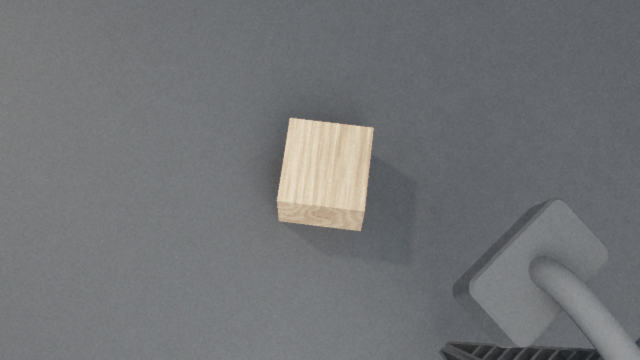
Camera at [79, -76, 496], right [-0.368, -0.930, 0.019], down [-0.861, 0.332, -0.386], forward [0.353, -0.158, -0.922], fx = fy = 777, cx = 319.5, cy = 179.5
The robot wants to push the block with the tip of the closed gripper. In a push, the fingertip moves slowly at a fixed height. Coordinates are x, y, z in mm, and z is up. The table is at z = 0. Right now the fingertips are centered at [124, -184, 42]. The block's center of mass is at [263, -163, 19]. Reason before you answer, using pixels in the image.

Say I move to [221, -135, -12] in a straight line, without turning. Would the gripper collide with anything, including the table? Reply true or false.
Path of the gripper's tip: [448, 353] to [309, 259]
Height above the table: 42 mm to -12 mm
After 85 mm, a finger hits the table at [353, 291].
Answer: true
